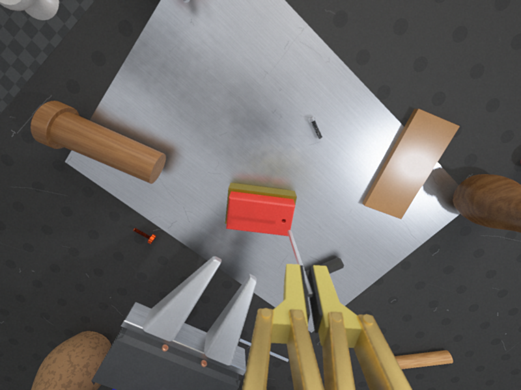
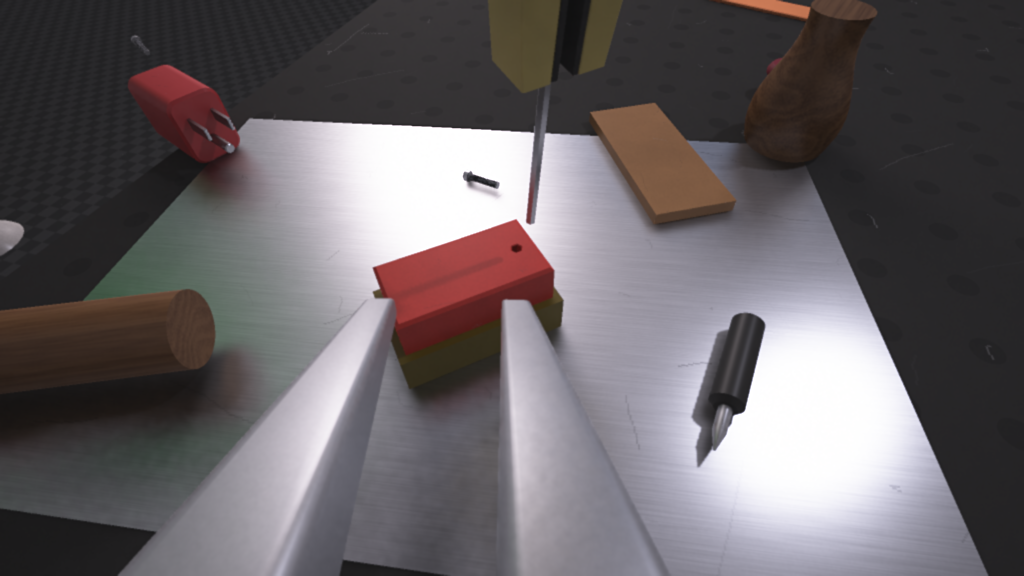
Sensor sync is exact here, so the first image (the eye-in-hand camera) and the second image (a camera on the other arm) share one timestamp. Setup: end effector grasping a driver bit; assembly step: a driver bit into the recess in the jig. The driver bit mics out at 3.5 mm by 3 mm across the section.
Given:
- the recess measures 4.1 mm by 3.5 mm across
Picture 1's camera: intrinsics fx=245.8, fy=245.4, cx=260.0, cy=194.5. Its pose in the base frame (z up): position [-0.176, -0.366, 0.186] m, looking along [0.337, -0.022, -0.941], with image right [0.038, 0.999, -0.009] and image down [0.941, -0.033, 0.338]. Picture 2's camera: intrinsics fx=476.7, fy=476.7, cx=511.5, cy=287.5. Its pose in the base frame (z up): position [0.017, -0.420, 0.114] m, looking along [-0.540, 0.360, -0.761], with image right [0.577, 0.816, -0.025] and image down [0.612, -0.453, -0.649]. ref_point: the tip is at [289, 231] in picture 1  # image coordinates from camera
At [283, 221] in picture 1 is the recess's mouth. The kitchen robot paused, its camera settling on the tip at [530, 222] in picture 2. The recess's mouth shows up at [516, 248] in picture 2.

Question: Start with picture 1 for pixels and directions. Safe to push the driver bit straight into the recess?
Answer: Not yet. Tilt the driver bit's rear end 3.4° left and 2.8° closer to the camera, pivoting on its tip. Twist it 4.6° clockwise, as seen from its rear end. Shift the driver bit 3 mm left and 4 mm closer to the camera. Then guide it straight in.
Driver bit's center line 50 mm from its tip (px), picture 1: [302, 272]
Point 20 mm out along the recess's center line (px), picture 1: [285, 232]
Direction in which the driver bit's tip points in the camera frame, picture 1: [-0.06, -0.37, 0.93]
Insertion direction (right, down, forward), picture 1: [0.01, -0.34, 0.94]
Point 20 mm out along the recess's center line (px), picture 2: [515, 204]
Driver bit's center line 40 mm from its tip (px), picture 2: [542, 110]
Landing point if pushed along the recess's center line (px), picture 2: [530, 249]
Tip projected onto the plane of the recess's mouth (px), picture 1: [287, 224]
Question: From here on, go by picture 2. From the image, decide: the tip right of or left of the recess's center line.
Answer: Right
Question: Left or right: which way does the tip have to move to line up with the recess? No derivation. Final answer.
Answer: Left
